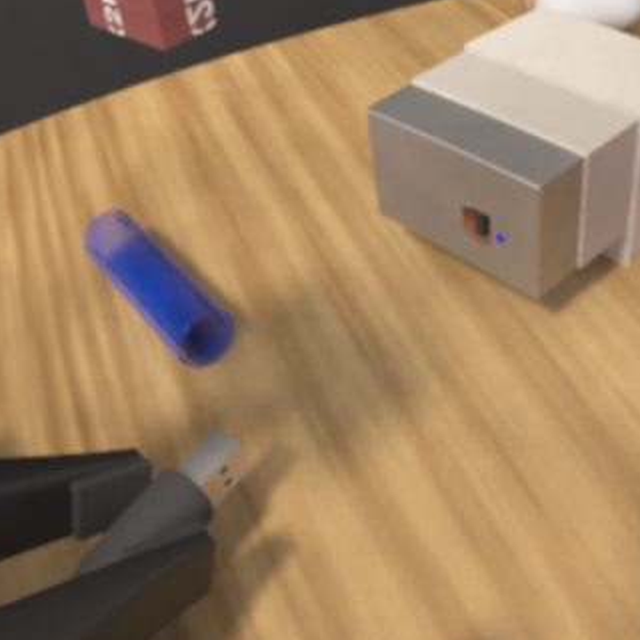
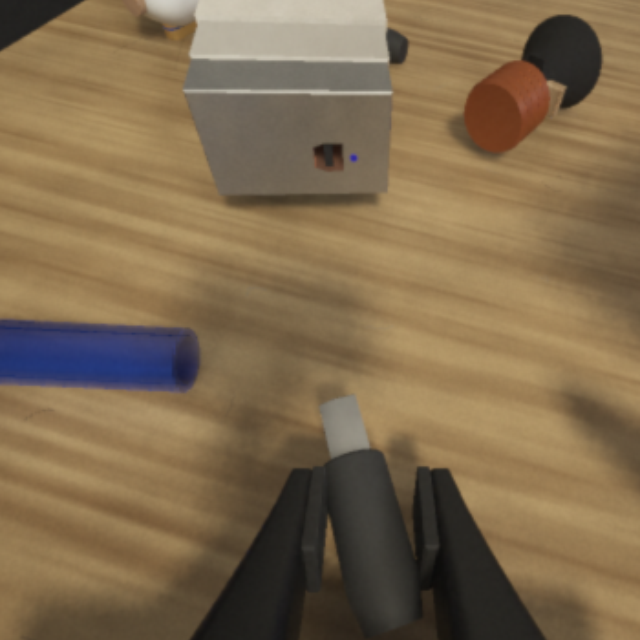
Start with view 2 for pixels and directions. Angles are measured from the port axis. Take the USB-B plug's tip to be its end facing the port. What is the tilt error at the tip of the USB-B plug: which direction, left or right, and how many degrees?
Left, 11.2°
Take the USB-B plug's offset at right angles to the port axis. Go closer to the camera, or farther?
Closer.
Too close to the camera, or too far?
Too far.
